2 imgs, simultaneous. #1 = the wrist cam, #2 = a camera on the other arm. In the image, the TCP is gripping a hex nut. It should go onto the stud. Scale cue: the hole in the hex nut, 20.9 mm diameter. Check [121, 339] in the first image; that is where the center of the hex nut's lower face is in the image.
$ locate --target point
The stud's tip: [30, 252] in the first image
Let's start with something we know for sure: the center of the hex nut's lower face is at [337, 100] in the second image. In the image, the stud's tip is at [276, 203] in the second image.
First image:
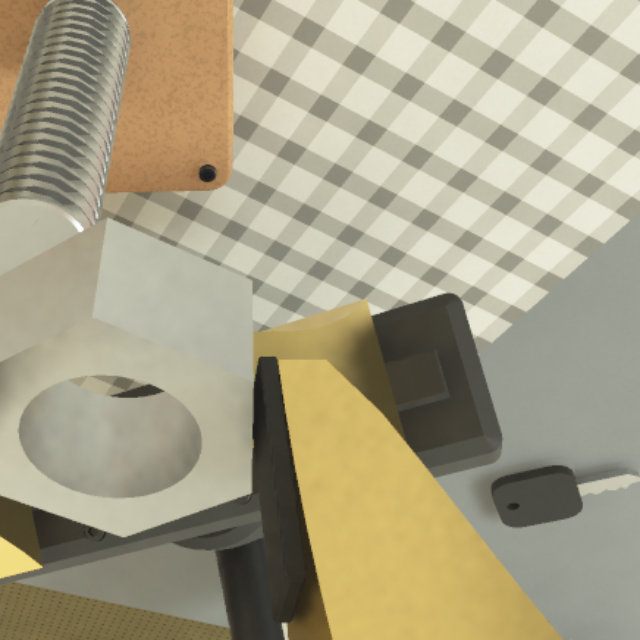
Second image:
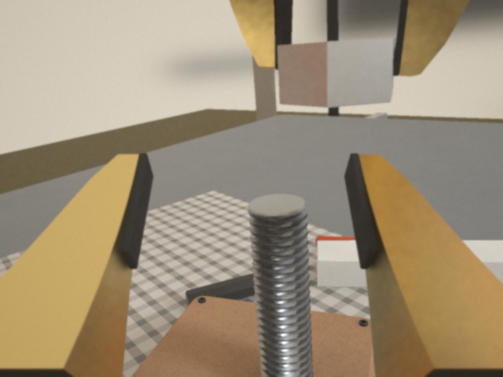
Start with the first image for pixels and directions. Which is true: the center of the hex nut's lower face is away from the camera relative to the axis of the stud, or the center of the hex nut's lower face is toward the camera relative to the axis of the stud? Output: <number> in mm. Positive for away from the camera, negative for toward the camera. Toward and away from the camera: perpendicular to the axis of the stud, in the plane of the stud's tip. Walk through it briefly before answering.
The first image: leading end at [121, 339], stud at [30, 252]
The second image: leading end at [337, 100], stud at [276, 203]
Let g be the gap along the axis, d the offset away from the first image's camera, and s the offset to the right in the first image
s ≈ 14.7 mm
In the first image it looks 7.5 mm out along the axis: 0.64 g + 0.77 d - 0.06 s = 7.5
In the second image it looks 30.9 mm out along the axis: 0.94 g - 0.29 d - 0.19 s = 30.9
Solving: g = 31.2 mm, d = -15.0 mm
Answer: -15.0
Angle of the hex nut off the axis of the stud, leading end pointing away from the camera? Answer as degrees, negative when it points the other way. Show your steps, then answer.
If it were straight, the hex nut would be seen about 44° from end-on
It's seen about 43° from end-on
Its back end leans 44 - 43 = 1° toward the camera, so its leading end points away from the camera
Answer: 1
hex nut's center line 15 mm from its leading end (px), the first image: [111, 428]
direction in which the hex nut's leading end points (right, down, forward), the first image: [0.09, -0.75, 0.66]
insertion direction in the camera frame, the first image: [0.10, -0.76, 0.65]
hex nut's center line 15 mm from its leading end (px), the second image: [337, 49]
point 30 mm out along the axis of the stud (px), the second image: [271, 110]
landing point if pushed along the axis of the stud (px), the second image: [338, 194]
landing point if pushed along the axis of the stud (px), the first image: [141, 192]
